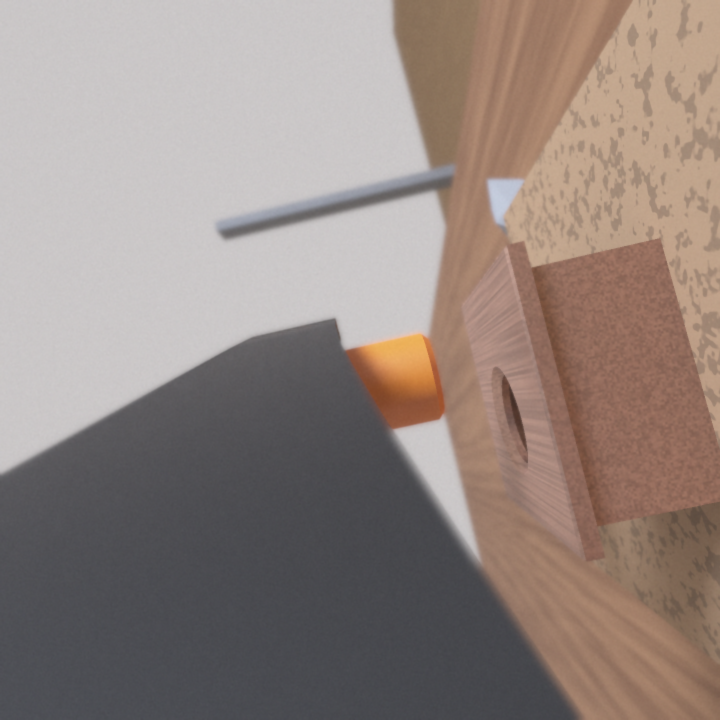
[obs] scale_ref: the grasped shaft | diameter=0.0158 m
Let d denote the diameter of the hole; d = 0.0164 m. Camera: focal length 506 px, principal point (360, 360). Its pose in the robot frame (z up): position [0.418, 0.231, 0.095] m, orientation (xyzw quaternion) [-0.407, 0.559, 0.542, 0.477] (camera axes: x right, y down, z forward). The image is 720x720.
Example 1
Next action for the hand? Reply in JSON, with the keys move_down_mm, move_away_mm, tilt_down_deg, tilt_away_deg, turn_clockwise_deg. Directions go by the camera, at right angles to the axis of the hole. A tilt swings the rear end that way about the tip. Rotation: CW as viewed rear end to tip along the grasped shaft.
{"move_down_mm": 10.7, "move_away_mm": 4.3, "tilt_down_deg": 0, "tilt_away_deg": 0, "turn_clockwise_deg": 0}
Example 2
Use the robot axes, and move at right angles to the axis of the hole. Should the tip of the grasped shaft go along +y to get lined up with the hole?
yes
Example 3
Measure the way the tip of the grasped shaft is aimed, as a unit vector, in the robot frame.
[0.00, 0.00, -1.00]
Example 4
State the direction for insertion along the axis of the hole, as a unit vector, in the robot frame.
[0.00, 0.00, -1.00]
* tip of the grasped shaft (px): (435, 374)
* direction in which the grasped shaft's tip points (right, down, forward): [0.98, -0.22, -0.05]
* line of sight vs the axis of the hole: 78 deg
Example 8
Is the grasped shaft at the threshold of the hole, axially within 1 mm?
no
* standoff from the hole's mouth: 11.4 mm
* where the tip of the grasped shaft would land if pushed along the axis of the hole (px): (498, 360)
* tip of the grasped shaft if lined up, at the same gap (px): (447, 433)
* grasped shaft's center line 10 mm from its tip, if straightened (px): (380, 387)
